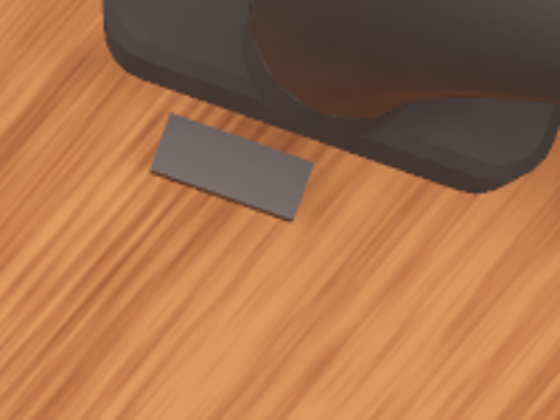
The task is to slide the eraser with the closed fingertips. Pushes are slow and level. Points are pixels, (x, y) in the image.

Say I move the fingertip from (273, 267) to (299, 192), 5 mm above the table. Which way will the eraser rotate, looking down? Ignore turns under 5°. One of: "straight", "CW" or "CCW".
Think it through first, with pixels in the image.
In the image, it goes mostly up.
The center of mass is at (231, 168).
The push's line passes right of the center of mass.
Pushing up, right of the center of mass, turns it counterclockwise.
Answer: CCW
